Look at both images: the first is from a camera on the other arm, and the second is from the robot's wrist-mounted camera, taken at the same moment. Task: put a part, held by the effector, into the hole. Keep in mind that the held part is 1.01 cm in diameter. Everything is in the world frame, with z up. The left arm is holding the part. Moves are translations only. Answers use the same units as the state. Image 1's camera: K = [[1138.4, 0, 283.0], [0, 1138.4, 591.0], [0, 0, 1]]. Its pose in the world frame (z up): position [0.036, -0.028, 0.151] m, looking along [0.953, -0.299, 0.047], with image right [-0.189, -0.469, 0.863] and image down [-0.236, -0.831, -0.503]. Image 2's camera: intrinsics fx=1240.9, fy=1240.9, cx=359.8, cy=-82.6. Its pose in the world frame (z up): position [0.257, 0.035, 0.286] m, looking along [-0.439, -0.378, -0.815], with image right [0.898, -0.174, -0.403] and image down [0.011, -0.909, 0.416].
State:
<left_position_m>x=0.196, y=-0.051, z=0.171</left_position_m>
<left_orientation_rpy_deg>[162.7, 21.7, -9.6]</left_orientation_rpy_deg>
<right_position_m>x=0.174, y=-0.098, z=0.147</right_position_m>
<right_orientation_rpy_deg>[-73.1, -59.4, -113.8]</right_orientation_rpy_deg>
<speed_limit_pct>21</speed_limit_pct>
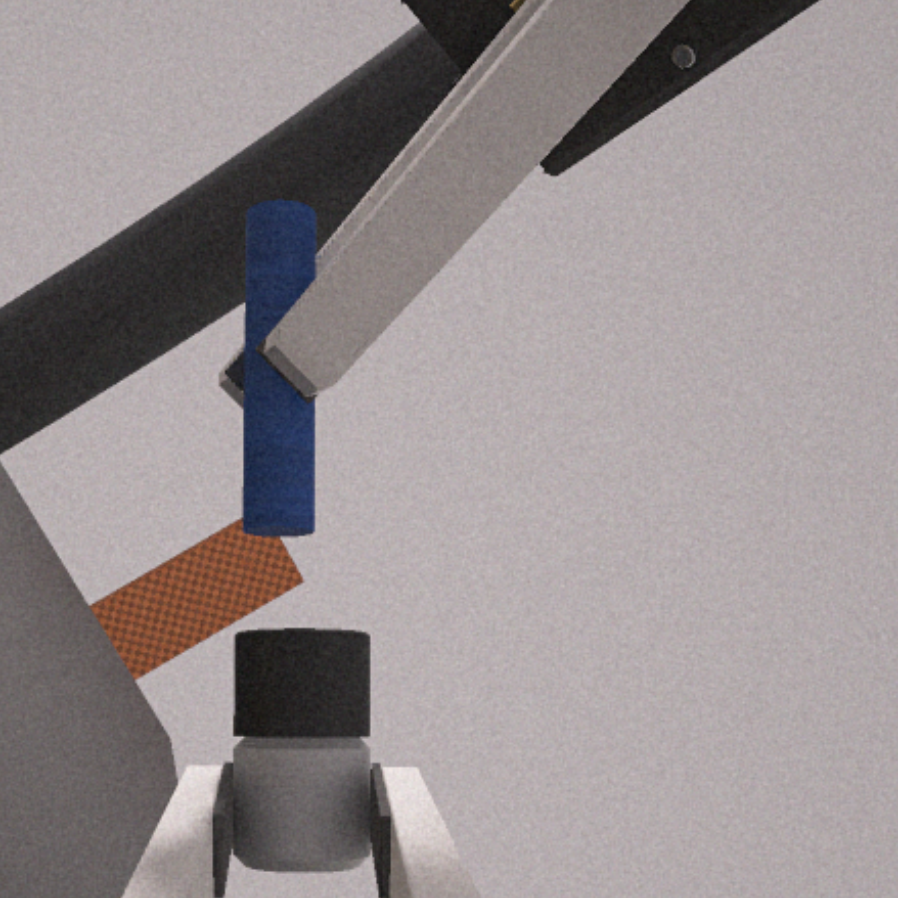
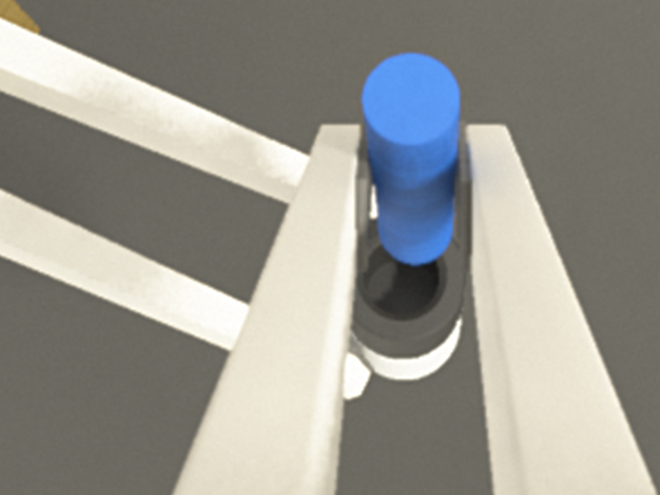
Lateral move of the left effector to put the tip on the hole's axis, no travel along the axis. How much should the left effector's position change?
x=-0.001, y=-0.001, z=0.003

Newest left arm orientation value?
[162.7, 21.7, -9.6]
